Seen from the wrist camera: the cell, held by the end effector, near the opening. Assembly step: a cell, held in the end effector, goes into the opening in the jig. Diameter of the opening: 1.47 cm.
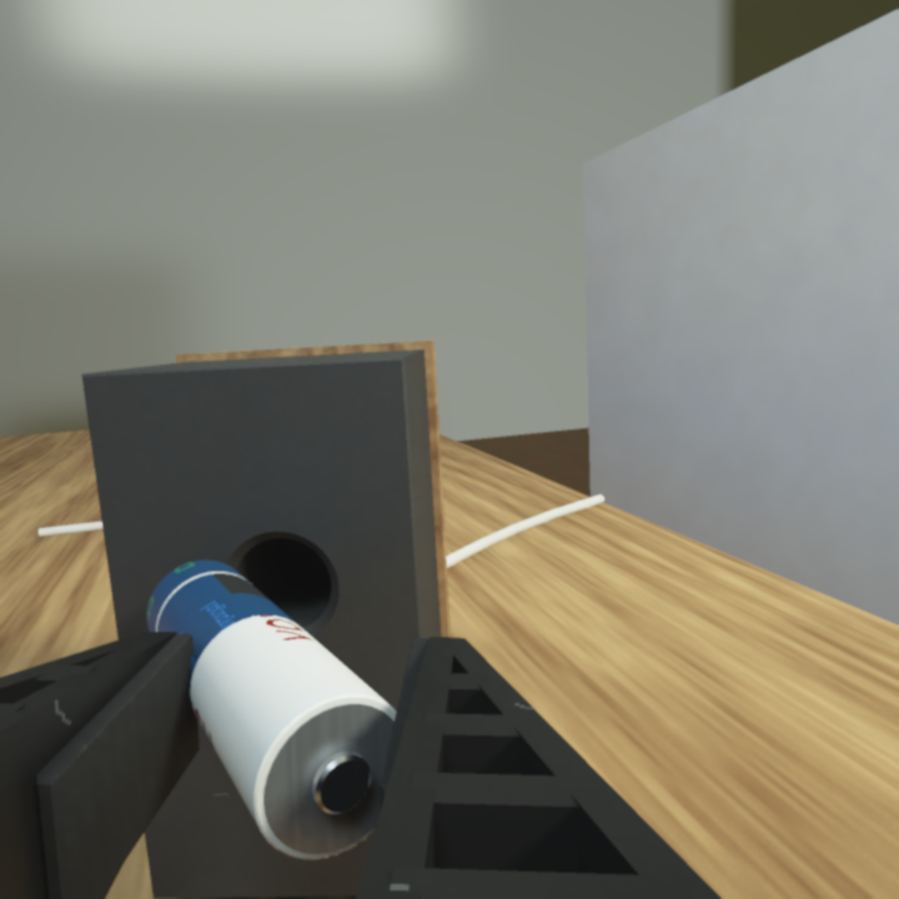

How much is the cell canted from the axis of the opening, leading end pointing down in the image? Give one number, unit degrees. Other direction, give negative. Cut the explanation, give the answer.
2
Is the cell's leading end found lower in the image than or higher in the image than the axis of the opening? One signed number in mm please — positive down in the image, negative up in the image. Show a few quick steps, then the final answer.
Leading end at [199, 608], opening at [280, 588]
Gap along the axis ≈ 5.0 mm
Pushed straight in, it lands at [212, 595]
Its miss has a component of 8.4 px down in the image
Scale that way ≈ 6.4 px/mm
Offset = 8.4 / 6.4 = 1.3 mm
Final answer: 1.3
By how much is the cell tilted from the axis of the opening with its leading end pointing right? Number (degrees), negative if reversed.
-34
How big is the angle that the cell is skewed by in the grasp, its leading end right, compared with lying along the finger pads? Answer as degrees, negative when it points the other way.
-34
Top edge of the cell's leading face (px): [196, 560]
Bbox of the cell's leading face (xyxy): [146, 559, 249, 657]
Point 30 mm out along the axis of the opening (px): [204, 687]
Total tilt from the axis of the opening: 34°
